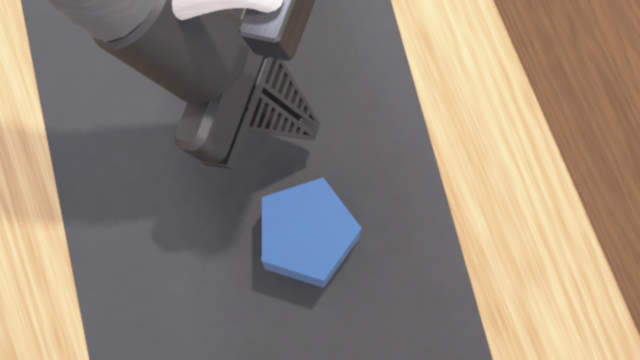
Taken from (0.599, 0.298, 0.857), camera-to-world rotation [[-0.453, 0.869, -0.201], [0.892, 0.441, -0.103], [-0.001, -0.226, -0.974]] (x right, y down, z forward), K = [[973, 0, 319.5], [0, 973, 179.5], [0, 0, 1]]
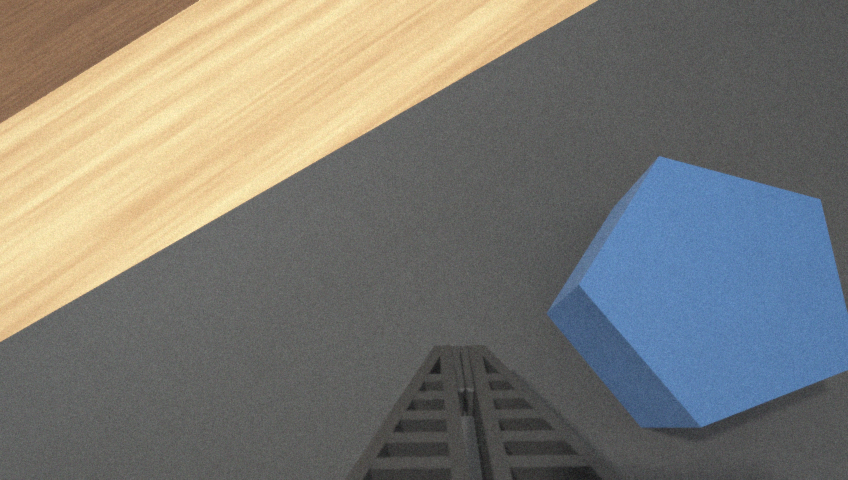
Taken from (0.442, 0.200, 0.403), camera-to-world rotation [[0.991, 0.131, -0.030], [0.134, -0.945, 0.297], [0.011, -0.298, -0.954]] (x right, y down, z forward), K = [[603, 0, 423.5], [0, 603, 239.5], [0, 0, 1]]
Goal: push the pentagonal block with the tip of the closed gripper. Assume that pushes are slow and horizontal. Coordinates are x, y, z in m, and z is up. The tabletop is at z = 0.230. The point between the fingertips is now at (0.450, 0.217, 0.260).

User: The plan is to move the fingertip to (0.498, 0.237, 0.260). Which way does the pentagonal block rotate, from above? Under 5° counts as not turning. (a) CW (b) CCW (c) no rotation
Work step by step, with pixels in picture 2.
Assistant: The push goes from (459, 357) to (668, 303).
In picture 2, it goes mostly right.
The center of mass is at (689, 297). Projected to the push's height, it's at (710, 287).
The push's line passes through the center of mass.
Pushing right, through the center of mass, slides it with almost no turn.
Answer: c
